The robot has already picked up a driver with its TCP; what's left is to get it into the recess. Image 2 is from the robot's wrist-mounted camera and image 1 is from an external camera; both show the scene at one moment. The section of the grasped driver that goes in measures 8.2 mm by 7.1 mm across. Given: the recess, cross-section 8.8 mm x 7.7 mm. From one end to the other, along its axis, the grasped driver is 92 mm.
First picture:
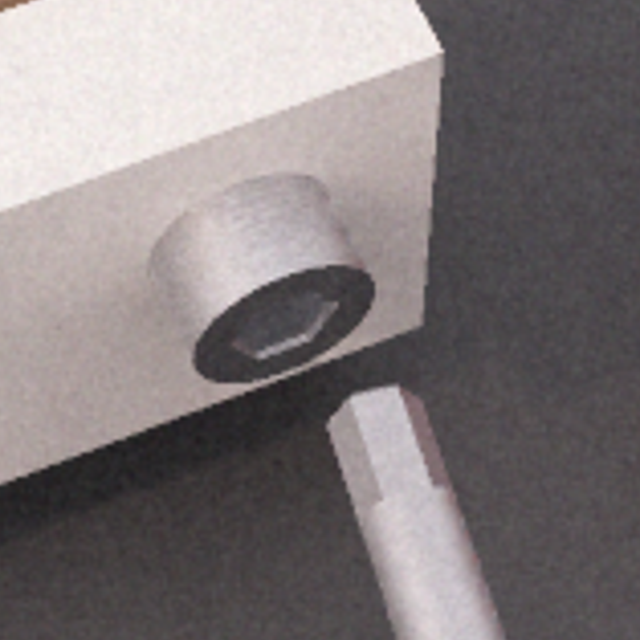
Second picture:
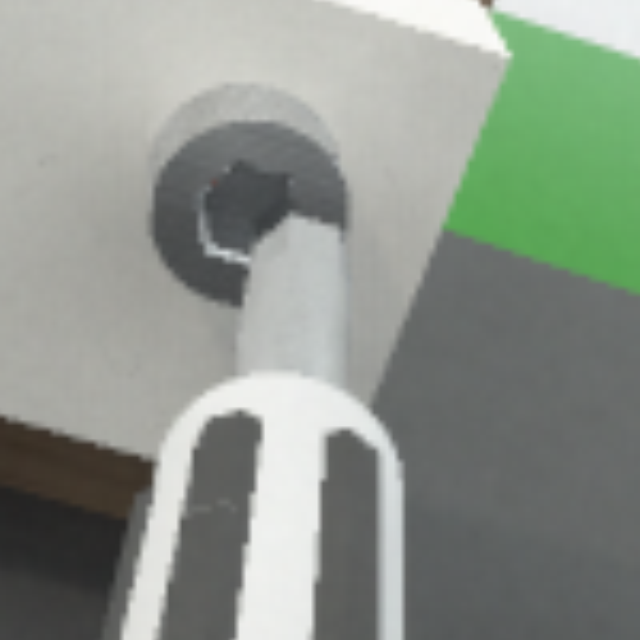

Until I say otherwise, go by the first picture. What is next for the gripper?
Swing the driver's tail end 7° right and 3° away from the camera, pivoting on its tip. Turn it 2° clockwise, as seen from its tail end. Shift the driver 3.6 mm left and 0.6 mm away from the camera. Then slide it straight in.
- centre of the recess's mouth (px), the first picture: (284, 325)
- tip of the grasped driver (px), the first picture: (372, 407)
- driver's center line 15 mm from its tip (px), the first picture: (426, 567)
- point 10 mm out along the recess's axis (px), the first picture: (332, 423)
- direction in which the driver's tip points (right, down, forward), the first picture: [-0.24, -0.77, 0.59]
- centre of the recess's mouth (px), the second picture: (249, 214)
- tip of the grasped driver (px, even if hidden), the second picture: (302, 259)
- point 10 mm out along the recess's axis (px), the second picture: (257, 260)
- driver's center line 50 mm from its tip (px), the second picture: (272, 542)
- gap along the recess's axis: 10.6 mm
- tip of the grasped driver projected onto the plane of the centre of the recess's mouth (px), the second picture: (292, 211)
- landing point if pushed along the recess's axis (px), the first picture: (320, 304)
